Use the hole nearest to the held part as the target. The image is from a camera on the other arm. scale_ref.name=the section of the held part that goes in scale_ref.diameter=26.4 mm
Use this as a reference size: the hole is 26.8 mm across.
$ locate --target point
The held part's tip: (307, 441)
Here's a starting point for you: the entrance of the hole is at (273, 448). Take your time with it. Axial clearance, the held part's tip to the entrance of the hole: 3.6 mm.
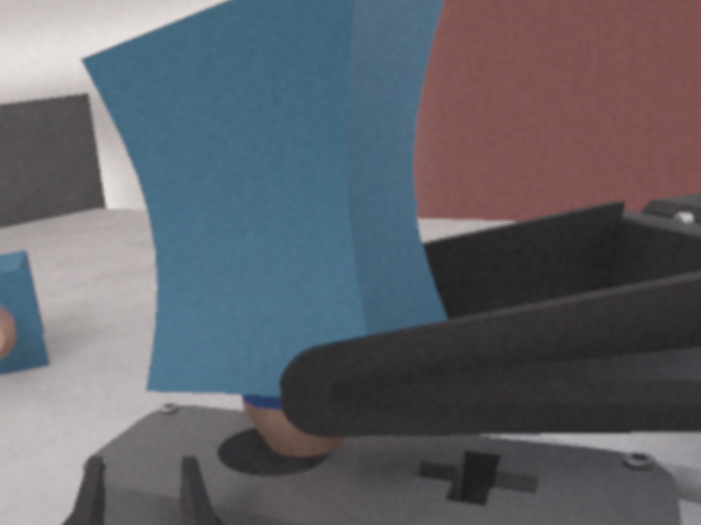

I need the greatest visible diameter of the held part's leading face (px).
75 px

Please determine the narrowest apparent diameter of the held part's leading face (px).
28 px

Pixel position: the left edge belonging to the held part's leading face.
(270, 444)

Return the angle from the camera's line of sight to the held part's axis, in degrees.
67°

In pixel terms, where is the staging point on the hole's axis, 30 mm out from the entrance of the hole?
(266, 325)

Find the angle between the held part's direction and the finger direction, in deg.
93°

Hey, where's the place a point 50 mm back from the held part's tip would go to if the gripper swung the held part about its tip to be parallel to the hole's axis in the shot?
(299, 207)

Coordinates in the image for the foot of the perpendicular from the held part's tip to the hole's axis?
(272, 435)

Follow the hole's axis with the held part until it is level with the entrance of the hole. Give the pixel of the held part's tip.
(307, 455)

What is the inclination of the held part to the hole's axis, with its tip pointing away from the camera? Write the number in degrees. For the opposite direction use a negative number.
-4

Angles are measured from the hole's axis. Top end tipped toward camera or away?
away

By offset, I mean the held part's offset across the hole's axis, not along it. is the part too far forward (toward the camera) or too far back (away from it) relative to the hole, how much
too far forward, 4 mm

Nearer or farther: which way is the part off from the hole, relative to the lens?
Nearer

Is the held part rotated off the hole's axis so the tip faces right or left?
right

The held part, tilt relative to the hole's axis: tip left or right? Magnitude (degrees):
right, 3°
